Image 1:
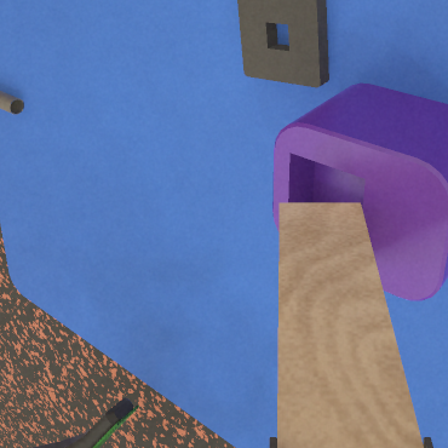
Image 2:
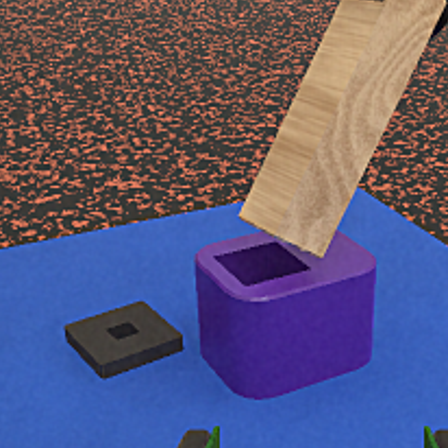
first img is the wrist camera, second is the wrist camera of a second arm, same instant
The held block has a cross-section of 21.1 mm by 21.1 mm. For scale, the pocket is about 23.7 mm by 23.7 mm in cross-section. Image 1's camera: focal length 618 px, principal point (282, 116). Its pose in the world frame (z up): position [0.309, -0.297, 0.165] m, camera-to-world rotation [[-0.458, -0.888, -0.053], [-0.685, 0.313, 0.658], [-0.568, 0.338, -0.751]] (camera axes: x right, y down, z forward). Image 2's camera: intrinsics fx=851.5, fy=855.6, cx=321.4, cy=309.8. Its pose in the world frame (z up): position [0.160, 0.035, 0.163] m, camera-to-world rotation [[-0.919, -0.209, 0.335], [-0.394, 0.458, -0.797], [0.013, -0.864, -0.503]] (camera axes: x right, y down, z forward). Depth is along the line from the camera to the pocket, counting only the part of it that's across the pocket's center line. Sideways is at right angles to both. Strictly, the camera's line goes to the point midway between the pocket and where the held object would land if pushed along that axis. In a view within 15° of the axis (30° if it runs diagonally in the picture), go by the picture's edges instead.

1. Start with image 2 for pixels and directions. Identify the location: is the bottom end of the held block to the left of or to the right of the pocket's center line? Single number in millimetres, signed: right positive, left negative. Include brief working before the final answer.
Tip at (279, 238), pocket at (261, 262)
Gap along the axis ≈ 9.3 mm
Pushed straight in, it lands at (279, 265)
Its miss has a component of 18.0 px right
Scale that way ≈ 3.1 px/mm
Offset = 18.0 / 3.1 = 5.8 mm
Answer: 5.8
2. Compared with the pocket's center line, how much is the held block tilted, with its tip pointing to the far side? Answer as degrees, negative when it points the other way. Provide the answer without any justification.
-23
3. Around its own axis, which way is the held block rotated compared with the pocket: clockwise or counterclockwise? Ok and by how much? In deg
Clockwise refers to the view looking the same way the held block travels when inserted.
3° counterclockwise
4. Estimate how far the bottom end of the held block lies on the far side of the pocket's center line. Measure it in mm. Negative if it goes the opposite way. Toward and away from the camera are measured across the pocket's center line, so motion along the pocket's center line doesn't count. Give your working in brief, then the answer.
Image 2: tip at (279, 238), pocket at (261, 262)
Image 1: tip at (319, 236), pocket at (324, 202)
Let g be the gap along the axis, d the offset away from image 2's camera, and s the offset to the right in image 2
s ≈ 5.8 mm
In image 2 it looks 7.4 mm out along the axis: 0.89 g + 0.45 d - 0.01 s = 7.4
In image 1 it looks 6.9 mm out along the axis: 0.68 g - 0.72 d - 0.12 s = 6.9
Solving: g = 9.3 mm, d = -1.8 mm
Answer: -1.8
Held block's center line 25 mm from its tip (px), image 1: (325, 293)
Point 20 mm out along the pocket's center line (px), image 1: (283, 237)
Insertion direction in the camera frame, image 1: [0.57, -0.34, 0.75]
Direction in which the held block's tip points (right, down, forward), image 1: [0.00, -0.33, 0.94]
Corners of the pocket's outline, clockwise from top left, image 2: (212, 256), (276, 241), (311, 269), (245, 286)
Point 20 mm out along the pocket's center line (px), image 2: (260, 205)
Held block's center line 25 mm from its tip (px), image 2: (313, 166)
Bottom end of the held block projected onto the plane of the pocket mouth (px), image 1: (336, 220)
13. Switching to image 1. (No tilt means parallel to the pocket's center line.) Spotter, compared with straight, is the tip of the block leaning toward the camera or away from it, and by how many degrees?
Away from the camera, 26°
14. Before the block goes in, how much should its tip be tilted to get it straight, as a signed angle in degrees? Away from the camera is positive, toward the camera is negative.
-26°
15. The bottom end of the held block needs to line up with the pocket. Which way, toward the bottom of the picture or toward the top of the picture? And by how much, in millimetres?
6.0 mm up
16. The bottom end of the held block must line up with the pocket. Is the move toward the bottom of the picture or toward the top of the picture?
Up
